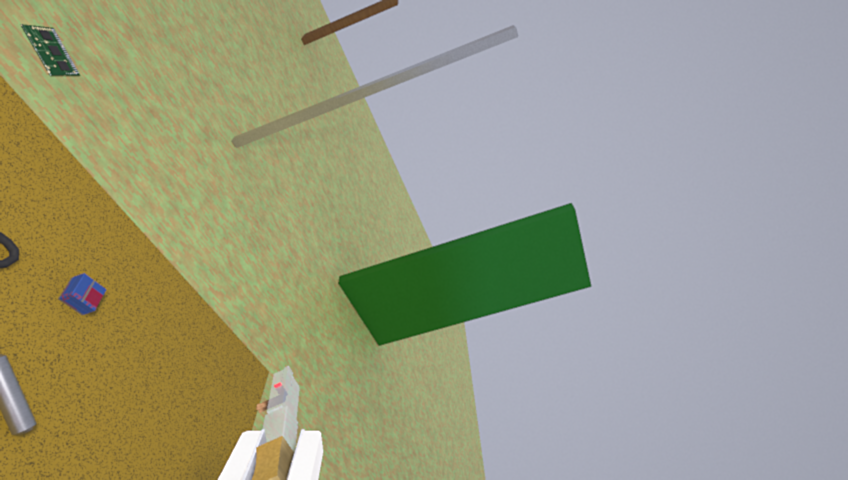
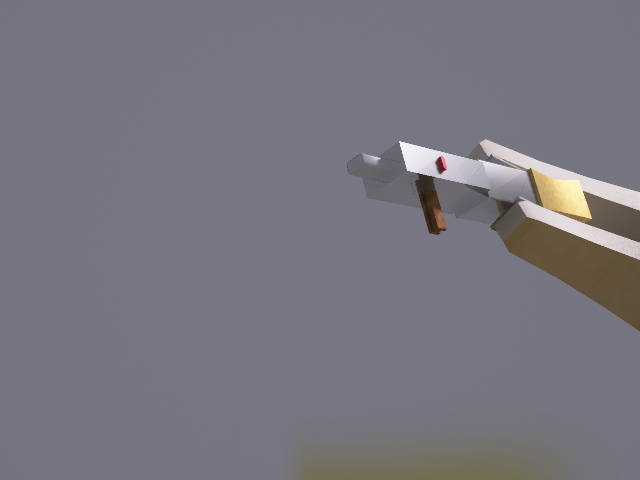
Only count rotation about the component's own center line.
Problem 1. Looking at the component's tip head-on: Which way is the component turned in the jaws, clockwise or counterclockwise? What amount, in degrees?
Clockwise, 21°

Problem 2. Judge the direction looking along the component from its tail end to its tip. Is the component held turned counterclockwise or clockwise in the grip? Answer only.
Counterclockwise
